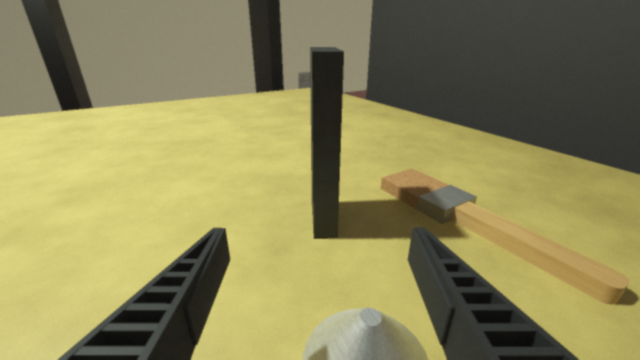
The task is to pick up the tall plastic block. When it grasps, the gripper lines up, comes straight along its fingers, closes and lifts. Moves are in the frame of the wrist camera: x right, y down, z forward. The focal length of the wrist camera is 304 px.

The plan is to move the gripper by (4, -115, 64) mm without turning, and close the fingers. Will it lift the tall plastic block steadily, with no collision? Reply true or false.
false

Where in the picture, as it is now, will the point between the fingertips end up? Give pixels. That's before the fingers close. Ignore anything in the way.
(325, 27)
